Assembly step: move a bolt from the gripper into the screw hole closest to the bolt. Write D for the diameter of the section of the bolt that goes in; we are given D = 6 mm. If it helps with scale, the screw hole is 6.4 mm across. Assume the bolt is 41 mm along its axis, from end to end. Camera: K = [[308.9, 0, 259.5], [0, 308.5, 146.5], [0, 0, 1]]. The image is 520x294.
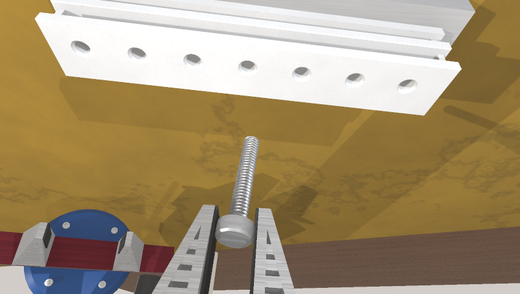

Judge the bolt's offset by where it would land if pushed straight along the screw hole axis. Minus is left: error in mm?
5 mm
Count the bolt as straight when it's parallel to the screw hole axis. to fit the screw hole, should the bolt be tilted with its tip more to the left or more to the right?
left
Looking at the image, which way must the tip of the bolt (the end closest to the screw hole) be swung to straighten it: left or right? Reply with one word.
left
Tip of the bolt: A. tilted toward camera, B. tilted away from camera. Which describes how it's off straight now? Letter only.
B
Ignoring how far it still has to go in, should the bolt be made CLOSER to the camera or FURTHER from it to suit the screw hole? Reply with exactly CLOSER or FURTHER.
CLOSER
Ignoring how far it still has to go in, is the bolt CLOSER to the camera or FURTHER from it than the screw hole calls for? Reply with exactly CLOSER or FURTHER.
FURTHER
